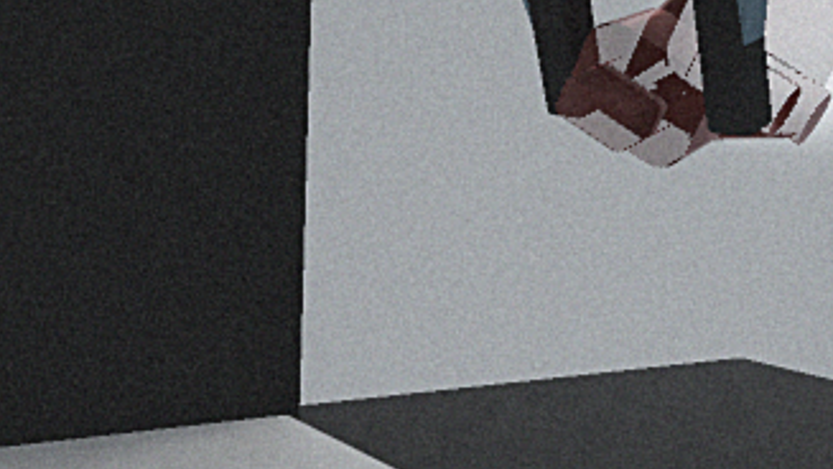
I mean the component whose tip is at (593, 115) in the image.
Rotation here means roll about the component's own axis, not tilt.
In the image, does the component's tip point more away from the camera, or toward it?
toward

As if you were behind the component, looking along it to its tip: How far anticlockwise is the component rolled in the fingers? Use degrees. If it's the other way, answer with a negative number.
30

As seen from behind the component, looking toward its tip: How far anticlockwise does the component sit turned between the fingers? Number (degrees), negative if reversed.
30
